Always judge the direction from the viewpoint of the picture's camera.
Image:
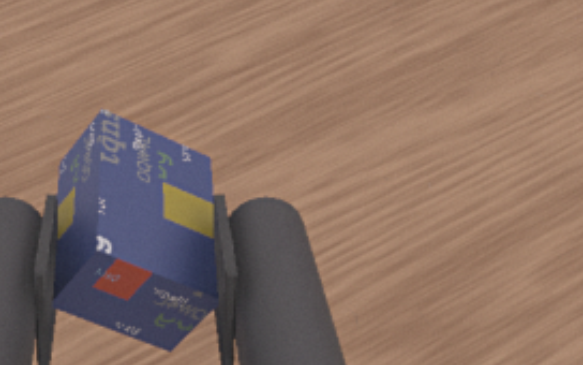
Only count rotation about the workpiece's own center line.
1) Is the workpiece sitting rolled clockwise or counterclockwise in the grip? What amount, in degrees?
31 degrees clockwise
